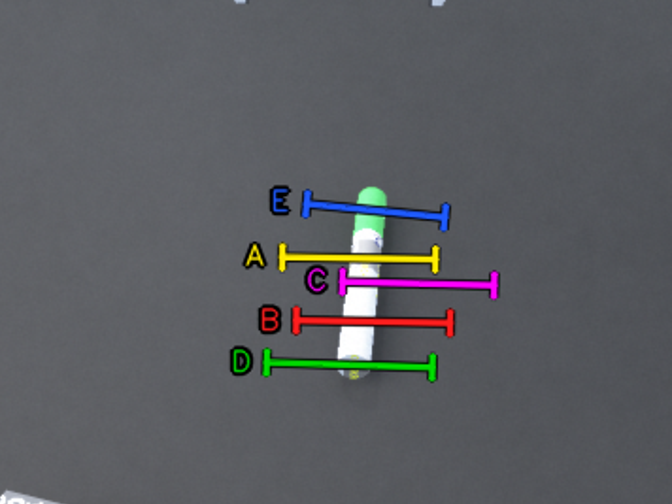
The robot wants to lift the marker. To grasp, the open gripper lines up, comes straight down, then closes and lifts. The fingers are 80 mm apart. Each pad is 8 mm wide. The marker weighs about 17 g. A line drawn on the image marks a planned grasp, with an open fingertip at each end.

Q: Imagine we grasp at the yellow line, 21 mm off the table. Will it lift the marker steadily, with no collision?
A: No
